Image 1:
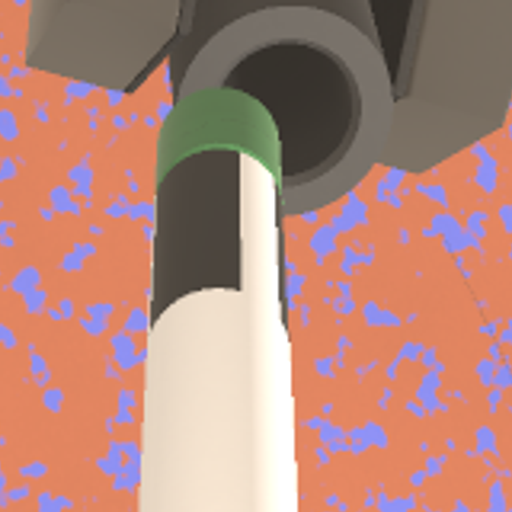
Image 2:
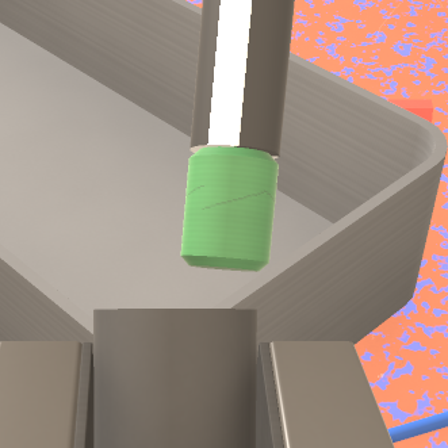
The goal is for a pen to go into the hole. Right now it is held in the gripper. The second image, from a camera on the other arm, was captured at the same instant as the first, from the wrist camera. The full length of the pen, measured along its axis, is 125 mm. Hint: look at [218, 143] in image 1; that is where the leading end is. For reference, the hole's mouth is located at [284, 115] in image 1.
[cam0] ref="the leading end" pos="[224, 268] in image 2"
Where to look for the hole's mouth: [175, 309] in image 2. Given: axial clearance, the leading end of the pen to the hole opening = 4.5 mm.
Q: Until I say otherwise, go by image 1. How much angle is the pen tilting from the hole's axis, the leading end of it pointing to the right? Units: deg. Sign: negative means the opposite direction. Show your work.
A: Leading end at [218, 143]
50 mm back along its center line: [217, 473]
If it were straight, that would be at [272, 509]
The difference has a component of 46.3 px to the left
At about 15.85 px/mm, that's 46.3 / 15.85 = 2.9 mm
Its tail end leans asin(2.9 / 50) = 3° that way, so its leading end points to the right
Final answer: +3
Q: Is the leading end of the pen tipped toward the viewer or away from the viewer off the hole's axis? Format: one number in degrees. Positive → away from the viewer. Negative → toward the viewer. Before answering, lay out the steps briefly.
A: If it were straight, the pen would be seen about 26° from end-on
It's seen about 23° from end-on
Its tail end leans 26 - 23 = 3° toward the viewer, so its leading end points away from the viewer
Final answer: +3
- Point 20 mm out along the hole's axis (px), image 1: [308, 237]
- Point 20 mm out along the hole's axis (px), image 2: [175, 121]
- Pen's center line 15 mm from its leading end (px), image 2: [236, 128]
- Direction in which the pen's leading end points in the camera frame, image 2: [-0.08, 0.99, 0.11]
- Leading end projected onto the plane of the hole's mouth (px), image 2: [223, 310]
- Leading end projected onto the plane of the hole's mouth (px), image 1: [214, 117]
